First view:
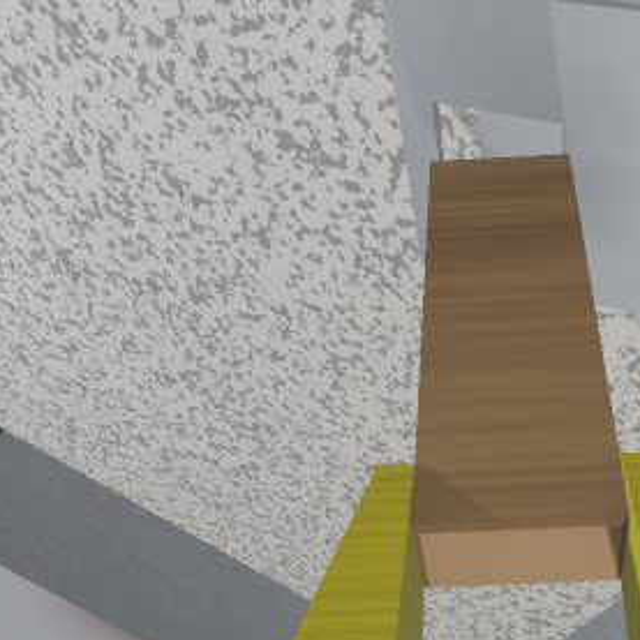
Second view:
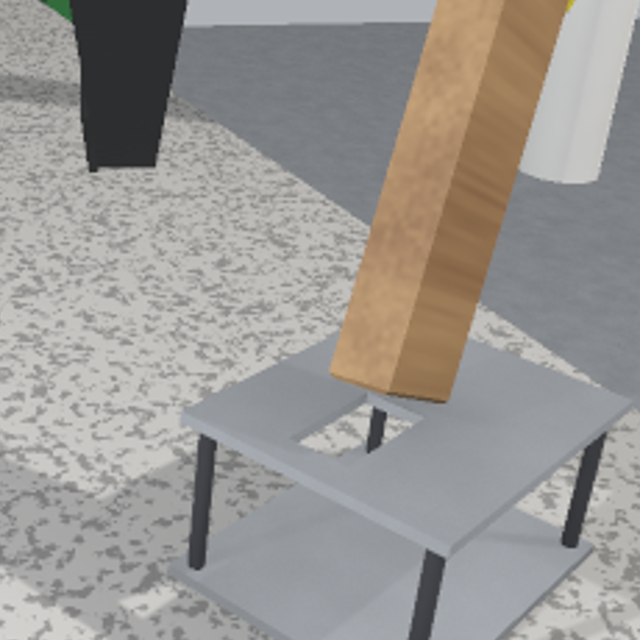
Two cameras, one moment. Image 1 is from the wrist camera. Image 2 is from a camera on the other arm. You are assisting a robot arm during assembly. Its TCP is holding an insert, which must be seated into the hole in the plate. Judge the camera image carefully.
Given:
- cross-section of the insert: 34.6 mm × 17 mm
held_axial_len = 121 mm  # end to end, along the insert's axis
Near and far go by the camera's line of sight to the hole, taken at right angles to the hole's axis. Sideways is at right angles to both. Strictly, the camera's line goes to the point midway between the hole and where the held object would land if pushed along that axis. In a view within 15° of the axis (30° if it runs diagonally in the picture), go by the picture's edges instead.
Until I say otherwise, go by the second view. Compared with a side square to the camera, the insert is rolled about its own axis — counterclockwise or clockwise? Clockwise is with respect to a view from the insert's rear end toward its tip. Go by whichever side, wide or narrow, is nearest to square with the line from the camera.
Clockwise

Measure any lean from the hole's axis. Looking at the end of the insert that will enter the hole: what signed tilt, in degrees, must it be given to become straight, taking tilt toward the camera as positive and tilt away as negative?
-24°

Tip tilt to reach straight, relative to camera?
24° away from the camera.

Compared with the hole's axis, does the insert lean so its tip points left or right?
Left

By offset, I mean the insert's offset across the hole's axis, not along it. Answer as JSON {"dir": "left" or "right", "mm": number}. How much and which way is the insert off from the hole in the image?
{"dir": "right", "mm": 6}

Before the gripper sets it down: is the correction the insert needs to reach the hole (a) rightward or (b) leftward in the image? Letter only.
b

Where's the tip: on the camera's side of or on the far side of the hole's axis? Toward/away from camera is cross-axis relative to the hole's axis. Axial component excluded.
Far side

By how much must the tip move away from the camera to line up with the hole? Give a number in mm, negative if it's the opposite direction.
-2
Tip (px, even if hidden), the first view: [500, 188]
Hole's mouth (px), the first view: [497, 147]
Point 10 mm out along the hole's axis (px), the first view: [482, 168]
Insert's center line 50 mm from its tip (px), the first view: [507, 303]
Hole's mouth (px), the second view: [358, 427]
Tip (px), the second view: [389, 391]
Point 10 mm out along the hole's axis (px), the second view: [363, 393]
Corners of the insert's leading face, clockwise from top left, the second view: [333, 378], [392, 388], [441, 404], [385, 395]
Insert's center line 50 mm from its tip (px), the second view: [445, 200]
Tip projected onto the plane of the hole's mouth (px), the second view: [383, 427]
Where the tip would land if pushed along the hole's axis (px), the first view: [516, 165]

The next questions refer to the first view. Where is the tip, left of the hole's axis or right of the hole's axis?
Right

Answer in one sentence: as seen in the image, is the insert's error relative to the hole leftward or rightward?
Its error is rightward.
